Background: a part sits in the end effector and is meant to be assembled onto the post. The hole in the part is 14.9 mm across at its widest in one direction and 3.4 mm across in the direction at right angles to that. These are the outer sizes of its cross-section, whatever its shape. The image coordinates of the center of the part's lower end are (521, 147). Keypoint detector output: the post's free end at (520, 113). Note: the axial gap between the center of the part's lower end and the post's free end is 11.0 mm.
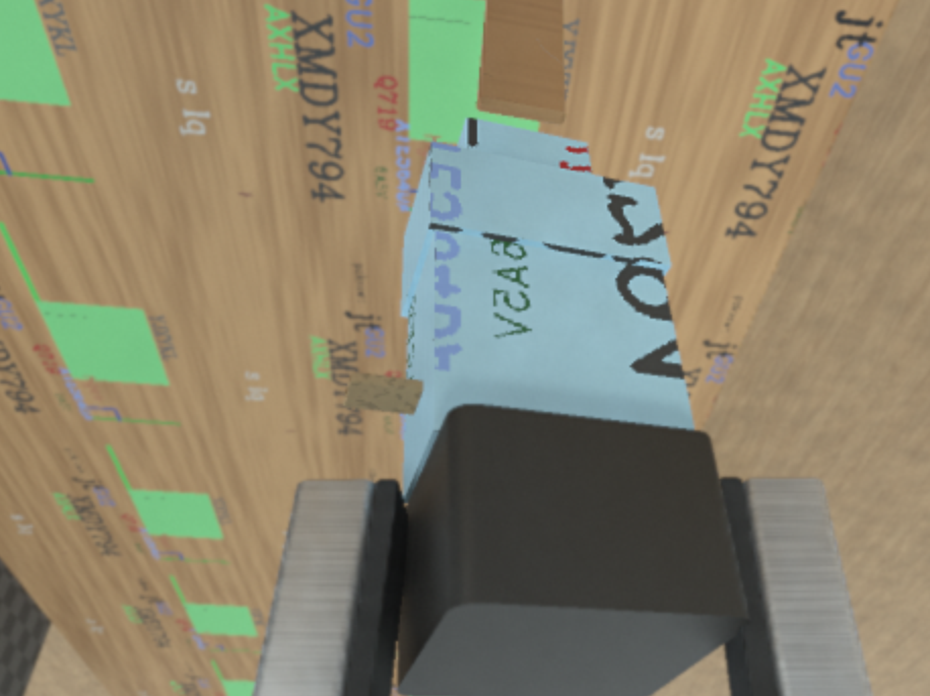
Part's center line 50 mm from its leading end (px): (545, 441)
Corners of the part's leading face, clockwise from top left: (466, 115), (588, 141), (572, 176), (454, 152)
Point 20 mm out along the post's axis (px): (518, 198)
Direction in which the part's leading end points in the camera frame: [-0.07, -0.79, 0.60]
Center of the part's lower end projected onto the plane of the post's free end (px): (523, 102)
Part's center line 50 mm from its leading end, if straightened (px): (512, 430)

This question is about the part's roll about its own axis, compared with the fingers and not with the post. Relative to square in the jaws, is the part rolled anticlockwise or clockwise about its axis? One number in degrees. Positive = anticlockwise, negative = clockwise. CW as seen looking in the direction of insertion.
-19

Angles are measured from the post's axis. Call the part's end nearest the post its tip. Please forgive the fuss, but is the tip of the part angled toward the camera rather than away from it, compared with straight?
Yes

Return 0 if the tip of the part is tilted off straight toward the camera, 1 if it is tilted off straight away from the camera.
0

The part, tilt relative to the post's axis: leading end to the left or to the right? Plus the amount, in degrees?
Left, 4 deg

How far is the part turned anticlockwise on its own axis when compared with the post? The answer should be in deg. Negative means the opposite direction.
-7

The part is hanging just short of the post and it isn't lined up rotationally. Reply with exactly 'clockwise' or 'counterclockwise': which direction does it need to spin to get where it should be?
counterclockwise

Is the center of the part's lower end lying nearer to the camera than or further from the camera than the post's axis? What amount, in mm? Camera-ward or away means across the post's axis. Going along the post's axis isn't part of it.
Nearer, 2 mm

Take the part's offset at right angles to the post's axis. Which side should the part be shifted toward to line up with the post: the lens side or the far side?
the far side

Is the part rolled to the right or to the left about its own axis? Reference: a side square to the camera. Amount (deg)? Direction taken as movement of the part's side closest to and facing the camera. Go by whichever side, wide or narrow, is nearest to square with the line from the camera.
Right, 21 deg

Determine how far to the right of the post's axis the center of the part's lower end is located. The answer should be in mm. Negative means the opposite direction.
0

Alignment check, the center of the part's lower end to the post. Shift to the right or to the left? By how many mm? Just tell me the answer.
0 mm

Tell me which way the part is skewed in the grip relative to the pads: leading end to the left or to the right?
Left
